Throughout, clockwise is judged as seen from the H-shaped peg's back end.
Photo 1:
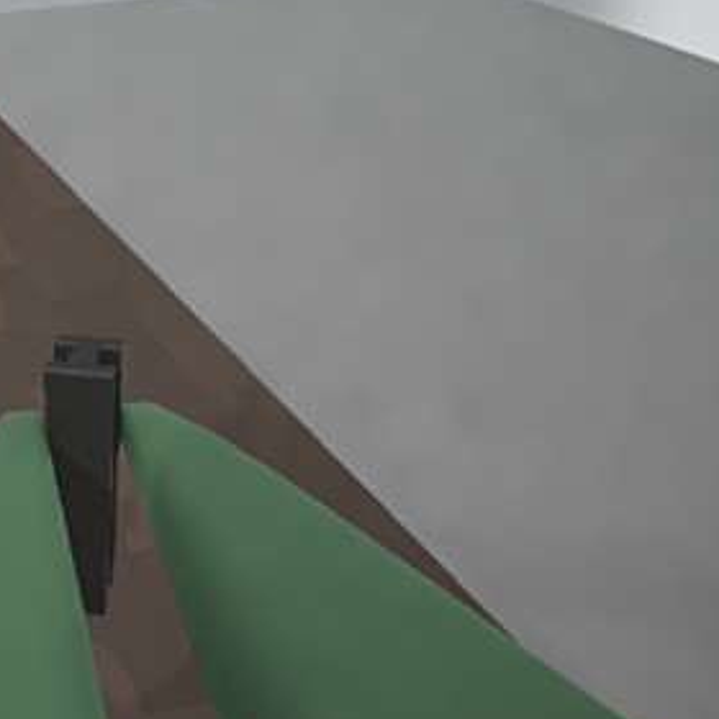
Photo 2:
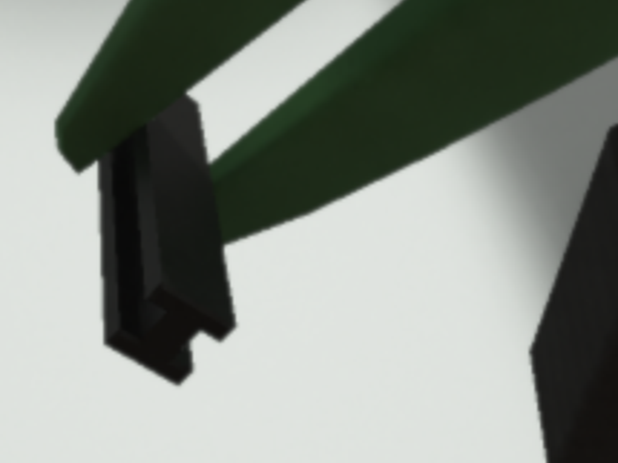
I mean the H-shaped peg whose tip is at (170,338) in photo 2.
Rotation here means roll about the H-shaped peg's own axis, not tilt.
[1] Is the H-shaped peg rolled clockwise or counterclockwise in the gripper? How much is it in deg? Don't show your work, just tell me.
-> 17° clockwise
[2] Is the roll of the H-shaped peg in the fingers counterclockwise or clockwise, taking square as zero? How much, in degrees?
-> 17° clockwise
